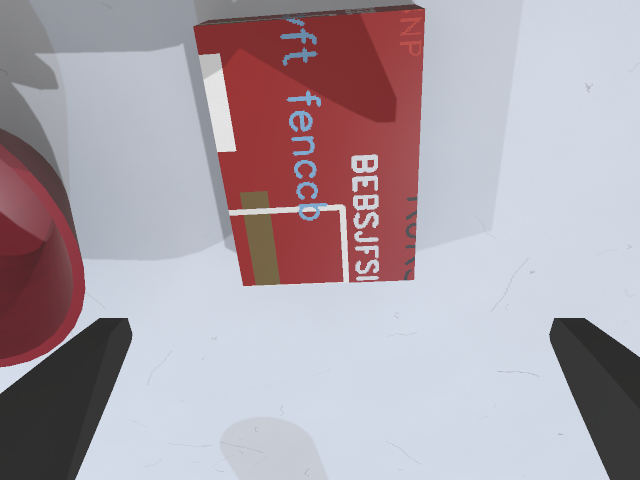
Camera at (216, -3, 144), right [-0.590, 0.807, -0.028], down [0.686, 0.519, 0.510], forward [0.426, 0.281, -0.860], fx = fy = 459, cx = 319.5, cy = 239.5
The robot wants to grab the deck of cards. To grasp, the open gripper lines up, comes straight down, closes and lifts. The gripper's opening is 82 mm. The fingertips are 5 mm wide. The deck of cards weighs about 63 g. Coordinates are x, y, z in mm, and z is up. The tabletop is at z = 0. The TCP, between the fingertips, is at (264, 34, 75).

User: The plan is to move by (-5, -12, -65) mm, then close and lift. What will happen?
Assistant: It's held firmly, and lifts cleanly.
